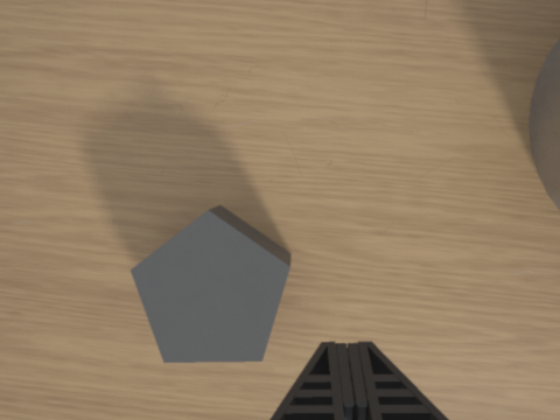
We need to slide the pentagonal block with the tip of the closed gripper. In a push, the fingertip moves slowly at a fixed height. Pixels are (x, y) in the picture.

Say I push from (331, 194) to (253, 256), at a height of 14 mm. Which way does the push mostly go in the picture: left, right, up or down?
left

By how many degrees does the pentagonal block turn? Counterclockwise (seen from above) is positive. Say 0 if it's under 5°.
0
